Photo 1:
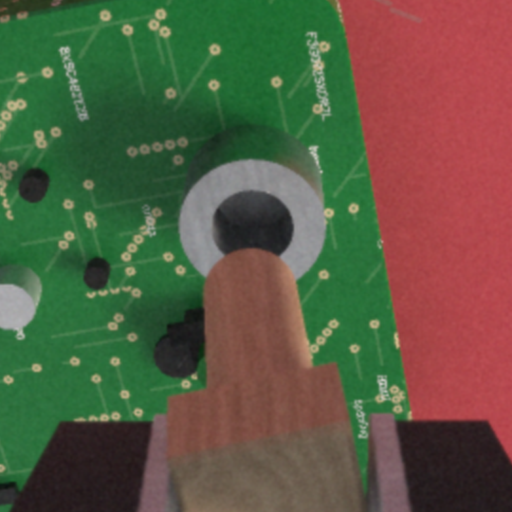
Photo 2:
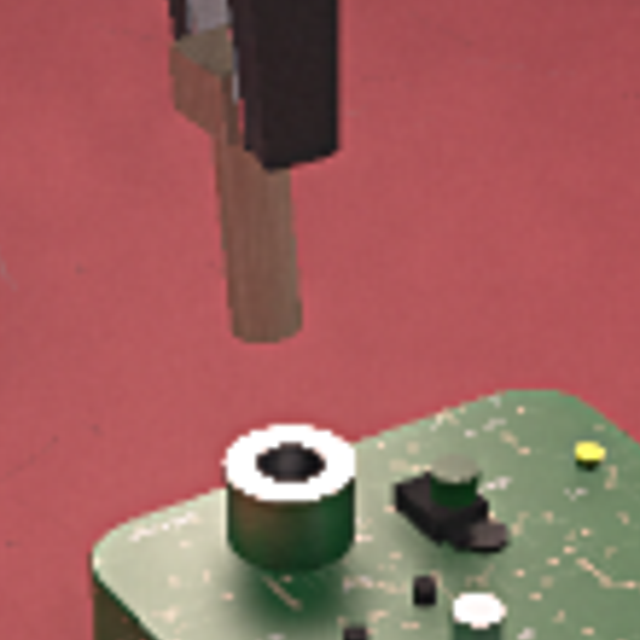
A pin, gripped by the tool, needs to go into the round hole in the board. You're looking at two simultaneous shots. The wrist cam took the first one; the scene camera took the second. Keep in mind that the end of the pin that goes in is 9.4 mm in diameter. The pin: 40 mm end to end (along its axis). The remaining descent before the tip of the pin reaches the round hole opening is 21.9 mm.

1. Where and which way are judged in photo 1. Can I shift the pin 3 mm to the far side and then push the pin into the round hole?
Not yet. Tilt the pin's tail end 4° left and 3° to the far side, pivoting on its tip. Then make that move, and slide it straight in.
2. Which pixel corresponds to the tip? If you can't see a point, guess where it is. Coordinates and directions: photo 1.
[250, 291]
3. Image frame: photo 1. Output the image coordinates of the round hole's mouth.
[252, 228]
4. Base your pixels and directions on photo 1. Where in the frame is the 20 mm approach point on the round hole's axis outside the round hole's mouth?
[249, 309]
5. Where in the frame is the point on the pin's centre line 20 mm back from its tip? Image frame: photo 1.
[261, 386]
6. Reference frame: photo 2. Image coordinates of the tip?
[266, 325]
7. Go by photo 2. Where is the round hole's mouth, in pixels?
[290, 463]
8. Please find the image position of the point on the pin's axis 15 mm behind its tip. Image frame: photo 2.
[256, 222]
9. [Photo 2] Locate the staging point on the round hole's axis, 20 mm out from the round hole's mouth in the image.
[289, 334]
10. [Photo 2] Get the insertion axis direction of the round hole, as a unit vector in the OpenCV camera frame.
[0.02, 0.85, 0.53]
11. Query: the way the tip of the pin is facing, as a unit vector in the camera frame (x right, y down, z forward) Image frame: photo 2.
[0.09, 0.86, 0.50]
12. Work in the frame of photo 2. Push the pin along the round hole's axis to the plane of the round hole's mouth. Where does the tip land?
[268, 467]
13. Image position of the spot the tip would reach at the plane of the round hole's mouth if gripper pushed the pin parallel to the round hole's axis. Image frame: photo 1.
[253, 204]
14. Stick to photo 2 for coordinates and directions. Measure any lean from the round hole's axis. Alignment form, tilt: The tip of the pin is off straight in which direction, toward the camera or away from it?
The tip is off straight by 2° toward the camera.
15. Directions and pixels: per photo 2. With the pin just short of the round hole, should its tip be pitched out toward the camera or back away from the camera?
Back away from the camera
